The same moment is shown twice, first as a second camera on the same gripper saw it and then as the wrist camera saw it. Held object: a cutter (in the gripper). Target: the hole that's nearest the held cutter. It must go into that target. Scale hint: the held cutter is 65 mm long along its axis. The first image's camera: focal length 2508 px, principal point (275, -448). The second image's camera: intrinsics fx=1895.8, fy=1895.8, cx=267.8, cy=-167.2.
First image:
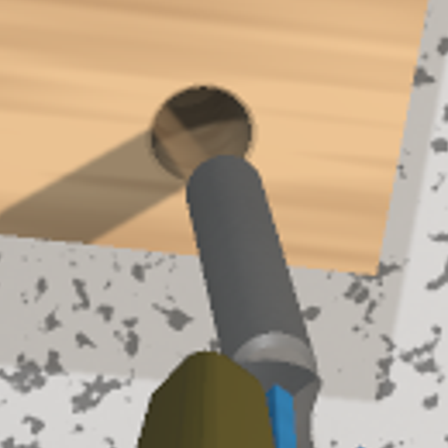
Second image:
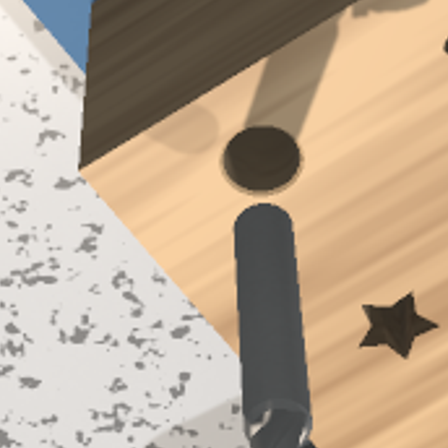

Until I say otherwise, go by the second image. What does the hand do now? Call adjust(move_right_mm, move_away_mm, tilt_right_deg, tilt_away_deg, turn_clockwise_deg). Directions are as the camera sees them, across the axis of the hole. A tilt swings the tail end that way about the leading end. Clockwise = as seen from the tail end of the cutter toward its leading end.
adjust(0.4, -0.5, 0, 0, 0)
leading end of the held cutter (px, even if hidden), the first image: (223, 188)
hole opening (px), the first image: (201, 136)
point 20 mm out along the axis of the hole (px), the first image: (229, 248)
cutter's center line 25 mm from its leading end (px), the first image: (265, 348)
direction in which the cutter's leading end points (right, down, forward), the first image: [-0.13, -0.17, 0.98]
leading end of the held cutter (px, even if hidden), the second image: (263, 224)
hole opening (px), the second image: (261, 160)
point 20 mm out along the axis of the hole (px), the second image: (271, 281)
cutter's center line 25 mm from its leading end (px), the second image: (275, 397)
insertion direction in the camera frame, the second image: [-0.05, -0.40, 0.91]
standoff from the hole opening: 10 mm
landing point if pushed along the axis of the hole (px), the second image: (258, 165)
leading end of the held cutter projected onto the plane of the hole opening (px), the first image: (209, 134)

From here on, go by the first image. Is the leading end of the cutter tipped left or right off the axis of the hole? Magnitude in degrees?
left, 0.1°
